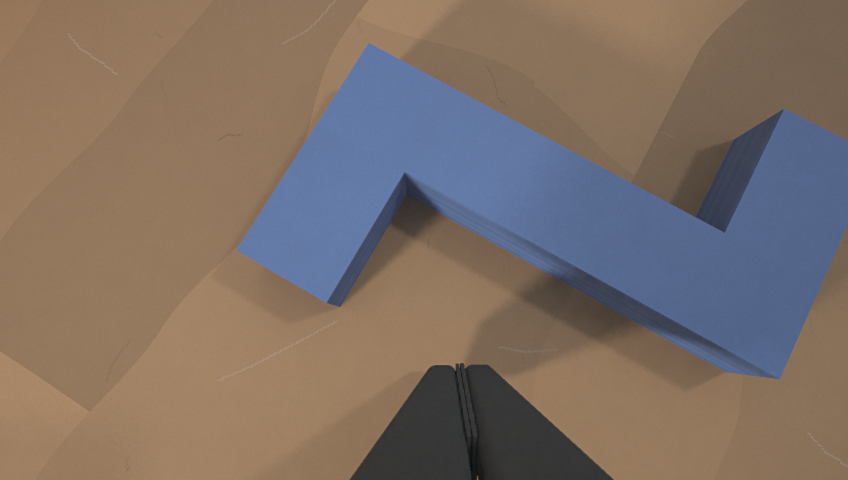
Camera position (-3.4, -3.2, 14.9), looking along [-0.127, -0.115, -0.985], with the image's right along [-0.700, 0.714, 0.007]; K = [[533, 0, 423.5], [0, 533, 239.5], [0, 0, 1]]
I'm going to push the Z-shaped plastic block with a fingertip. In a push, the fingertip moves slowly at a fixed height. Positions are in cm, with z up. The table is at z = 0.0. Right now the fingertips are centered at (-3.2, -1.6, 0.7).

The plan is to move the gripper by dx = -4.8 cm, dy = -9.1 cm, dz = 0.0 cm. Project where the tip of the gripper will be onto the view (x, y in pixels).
(347, 33)

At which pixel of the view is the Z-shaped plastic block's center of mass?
(552, 212)

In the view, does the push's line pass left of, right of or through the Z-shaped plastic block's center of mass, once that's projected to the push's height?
Left of it

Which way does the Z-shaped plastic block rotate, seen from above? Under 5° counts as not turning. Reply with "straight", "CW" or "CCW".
CW

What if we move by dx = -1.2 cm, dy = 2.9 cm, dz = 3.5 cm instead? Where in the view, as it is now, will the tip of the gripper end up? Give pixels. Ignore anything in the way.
(625, 464)
